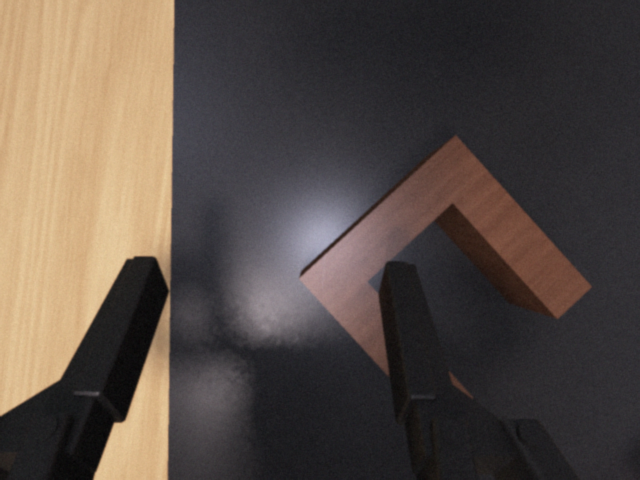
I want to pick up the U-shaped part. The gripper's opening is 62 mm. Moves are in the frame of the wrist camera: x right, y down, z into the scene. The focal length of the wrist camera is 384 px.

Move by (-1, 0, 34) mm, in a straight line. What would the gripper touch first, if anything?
The U-shaped part

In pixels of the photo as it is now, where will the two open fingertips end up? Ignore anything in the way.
(198, 265) and (364, 269)

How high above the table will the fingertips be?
18 mm

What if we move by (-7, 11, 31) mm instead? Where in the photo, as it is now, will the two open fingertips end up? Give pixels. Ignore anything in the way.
(179, 296) and (349, 299)
